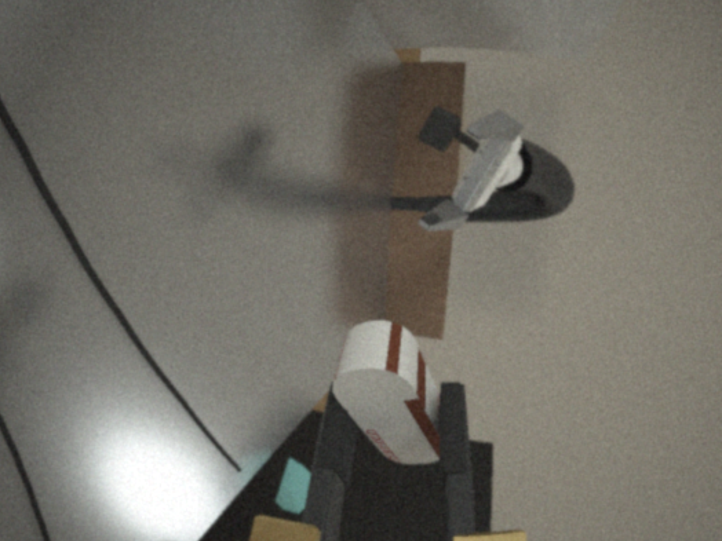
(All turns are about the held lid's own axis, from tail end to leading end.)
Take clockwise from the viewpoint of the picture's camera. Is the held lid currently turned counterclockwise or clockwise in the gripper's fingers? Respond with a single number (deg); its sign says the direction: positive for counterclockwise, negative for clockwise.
+16
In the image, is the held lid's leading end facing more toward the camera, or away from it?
away
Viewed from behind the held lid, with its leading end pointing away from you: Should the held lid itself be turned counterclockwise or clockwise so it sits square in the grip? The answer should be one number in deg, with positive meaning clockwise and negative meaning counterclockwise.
+16
